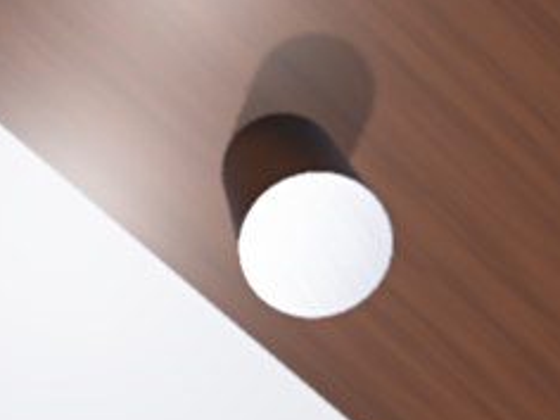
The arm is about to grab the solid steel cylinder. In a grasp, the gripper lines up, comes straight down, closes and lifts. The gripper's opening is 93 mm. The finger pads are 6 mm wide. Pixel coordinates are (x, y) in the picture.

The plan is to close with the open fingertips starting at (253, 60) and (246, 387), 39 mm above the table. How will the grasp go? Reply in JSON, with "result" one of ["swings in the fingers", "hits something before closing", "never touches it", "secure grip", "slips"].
{"result": "slips"}
